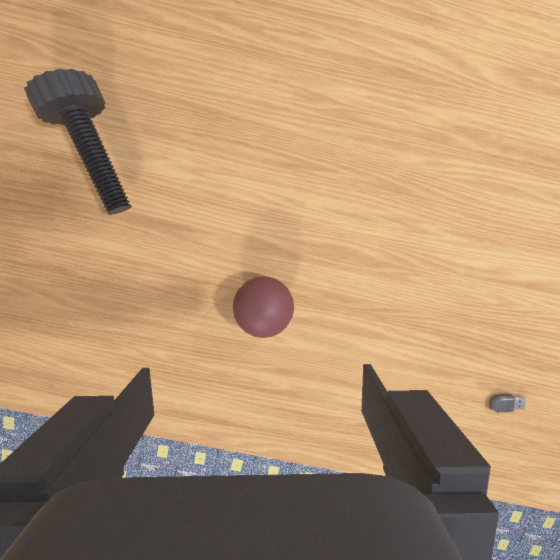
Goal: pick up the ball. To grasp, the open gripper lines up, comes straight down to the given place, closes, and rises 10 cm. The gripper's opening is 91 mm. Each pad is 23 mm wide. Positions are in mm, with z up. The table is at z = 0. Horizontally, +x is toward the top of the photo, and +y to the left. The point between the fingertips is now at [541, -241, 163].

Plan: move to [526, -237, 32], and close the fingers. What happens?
It's held firmly, and lifts cleanly.

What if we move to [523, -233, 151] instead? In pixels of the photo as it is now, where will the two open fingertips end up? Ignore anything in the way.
[148, 412] and [337, 408]

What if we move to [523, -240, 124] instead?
[180, 383] and [341, 380]

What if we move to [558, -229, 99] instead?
[170, 309] and [317, 307]

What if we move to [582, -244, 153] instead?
[160, 295] and [368, 292]

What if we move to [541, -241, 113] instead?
[184, 344] and [340, 342]

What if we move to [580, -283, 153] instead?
[250, 299] and [457, 296]

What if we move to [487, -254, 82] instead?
[220, 397] and [347, 395]

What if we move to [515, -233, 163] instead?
[139, 445] and [341, 441]
